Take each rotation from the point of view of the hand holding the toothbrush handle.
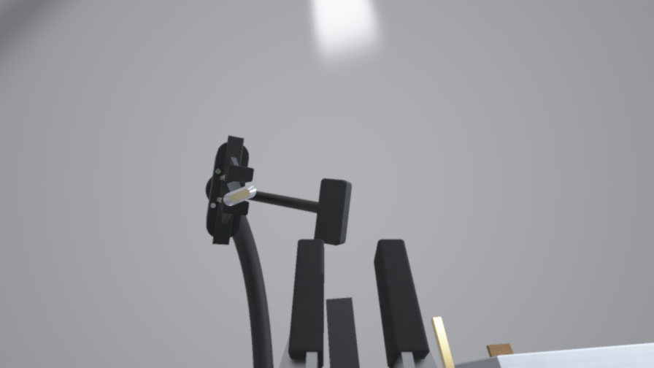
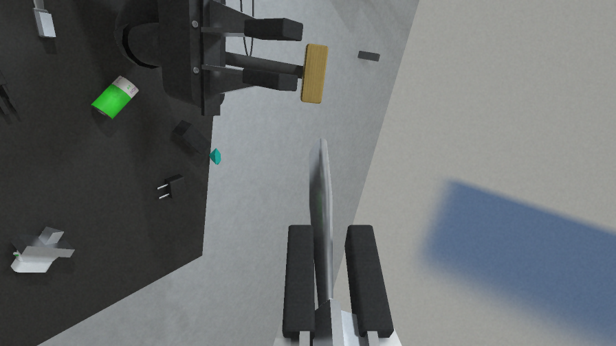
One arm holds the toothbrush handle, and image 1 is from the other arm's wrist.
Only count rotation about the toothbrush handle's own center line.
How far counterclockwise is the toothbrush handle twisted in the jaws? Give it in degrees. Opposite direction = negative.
-30
